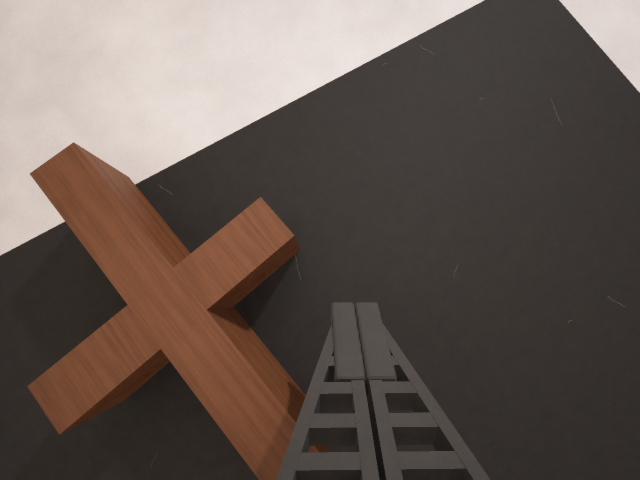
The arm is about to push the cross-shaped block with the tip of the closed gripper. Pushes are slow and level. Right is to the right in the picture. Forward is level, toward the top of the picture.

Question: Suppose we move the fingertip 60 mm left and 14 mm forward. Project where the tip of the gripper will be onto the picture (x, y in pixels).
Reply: (195, 273)

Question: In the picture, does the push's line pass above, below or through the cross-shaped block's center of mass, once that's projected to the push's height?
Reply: Above it

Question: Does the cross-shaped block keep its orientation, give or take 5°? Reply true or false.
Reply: false

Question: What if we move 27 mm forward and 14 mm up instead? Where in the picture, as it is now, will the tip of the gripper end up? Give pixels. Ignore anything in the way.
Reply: (356, 233)
